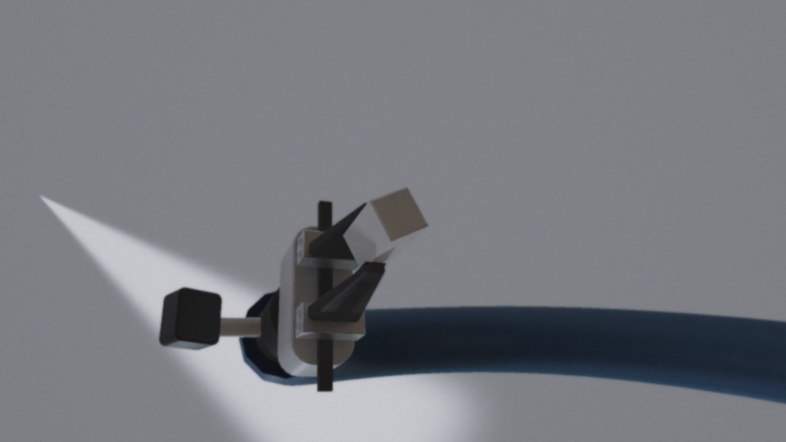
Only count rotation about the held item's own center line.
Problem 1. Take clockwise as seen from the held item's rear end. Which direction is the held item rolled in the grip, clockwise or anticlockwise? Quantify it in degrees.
Clockwise, 27 degrees
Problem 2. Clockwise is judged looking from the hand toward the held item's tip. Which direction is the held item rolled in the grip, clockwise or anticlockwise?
Clockwise
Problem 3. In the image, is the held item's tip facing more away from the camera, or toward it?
Toward
